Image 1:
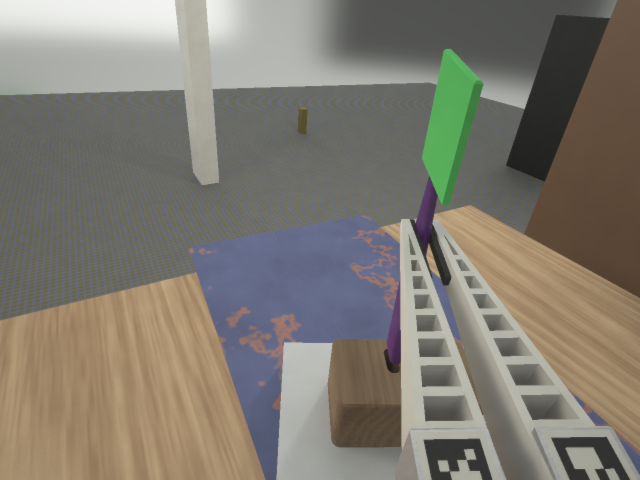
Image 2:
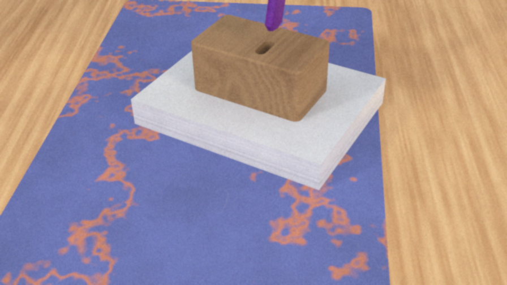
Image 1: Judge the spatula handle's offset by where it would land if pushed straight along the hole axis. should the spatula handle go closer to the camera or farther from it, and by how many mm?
farther from the camera, 6.4 mm

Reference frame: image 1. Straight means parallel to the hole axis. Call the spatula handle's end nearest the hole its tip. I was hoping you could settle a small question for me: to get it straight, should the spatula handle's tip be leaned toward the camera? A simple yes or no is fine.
Yes
